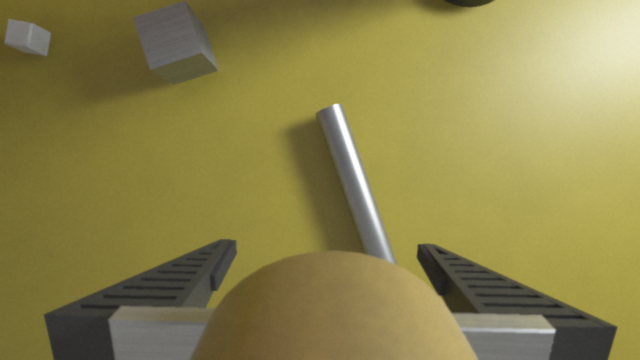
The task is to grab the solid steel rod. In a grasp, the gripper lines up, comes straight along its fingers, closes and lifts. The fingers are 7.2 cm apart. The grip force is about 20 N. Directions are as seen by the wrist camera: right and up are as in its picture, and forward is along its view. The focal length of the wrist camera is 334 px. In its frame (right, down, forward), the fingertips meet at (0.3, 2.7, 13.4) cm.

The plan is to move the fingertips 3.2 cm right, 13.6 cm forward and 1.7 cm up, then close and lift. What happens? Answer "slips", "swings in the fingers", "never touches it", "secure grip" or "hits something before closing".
slips

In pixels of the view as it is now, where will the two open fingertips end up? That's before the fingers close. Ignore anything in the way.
(318, 191) and (407, 193)

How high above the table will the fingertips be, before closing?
2.2 cm
